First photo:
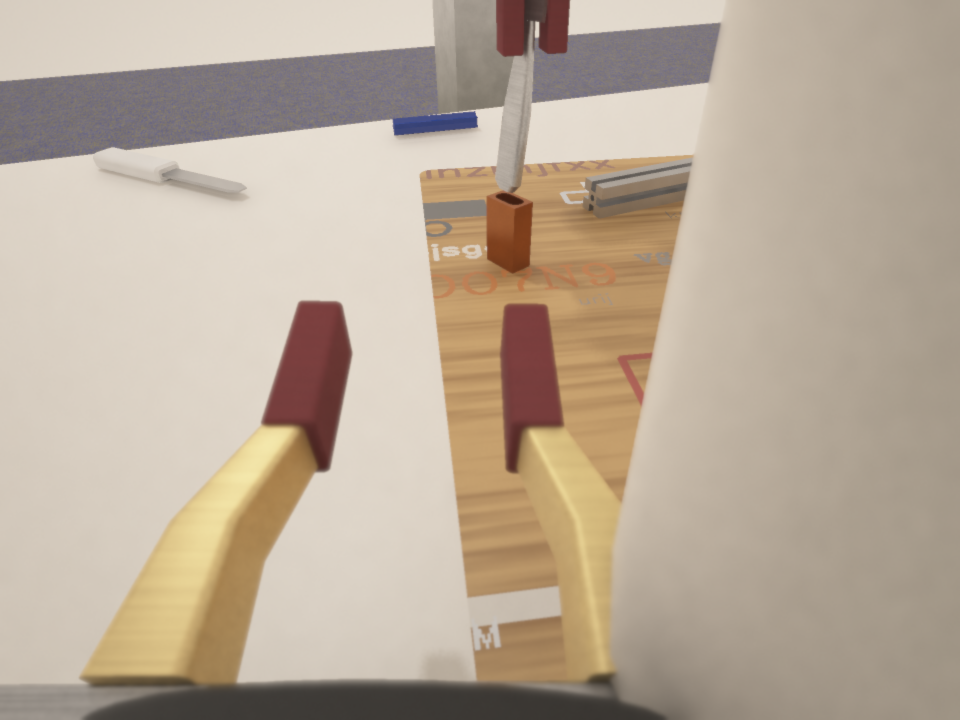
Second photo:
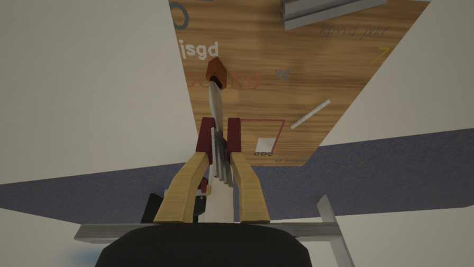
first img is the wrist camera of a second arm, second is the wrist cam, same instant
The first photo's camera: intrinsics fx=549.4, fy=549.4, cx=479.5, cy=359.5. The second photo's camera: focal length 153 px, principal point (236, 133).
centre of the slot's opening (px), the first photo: (509, 198)
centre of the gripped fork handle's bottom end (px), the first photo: (506, 189)
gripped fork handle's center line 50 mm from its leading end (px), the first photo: (520, 82)
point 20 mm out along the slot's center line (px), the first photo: (510, 160)
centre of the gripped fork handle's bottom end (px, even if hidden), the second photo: (214, 86)
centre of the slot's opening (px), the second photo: (216, 82)
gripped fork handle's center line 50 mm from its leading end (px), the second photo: (217, 114)
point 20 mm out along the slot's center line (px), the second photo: (214, 93)
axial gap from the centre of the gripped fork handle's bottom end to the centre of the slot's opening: 5 mm
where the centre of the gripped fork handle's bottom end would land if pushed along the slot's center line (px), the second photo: (214, 83)
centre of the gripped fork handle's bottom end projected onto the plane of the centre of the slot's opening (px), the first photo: (506, 199)
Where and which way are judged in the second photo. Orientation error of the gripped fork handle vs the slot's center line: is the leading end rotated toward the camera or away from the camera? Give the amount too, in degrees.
away, 5.4 deg
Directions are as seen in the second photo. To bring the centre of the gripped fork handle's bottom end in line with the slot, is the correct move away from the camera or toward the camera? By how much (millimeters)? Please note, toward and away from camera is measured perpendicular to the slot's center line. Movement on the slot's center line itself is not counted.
toward, 1 mm
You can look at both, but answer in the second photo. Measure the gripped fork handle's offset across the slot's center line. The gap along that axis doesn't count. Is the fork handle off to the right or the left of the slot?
It's off to the left.
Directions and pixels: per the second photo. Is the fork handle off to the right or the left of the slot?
It's off to the left.
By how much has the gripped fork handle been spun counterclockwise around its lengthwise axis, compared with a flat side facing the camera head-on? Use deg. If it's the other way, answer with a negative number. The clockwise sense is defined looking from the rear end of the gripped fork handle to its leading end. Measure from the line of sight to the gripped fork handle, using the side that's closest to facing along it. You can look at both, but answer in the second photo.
28.3
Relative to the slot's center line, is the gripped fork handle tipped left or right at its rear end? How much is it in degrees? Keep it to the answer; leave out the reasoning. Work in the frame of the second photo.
right, 6.3 deg
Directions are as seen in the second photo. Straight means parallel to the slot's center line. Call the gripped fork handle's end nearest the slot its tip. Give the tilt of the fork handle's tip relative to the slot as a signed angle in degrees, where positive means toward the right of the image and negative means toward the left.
-6.3°
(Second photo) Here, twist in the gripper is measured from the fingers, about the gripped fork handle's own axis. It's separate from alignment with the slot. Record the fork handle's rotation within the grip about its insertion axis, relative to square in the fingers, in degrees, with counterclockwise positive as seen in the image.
+29.3°
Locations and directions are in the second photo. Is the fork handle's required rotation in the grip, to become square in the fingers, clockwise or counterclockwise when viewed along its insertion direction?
Clockwise
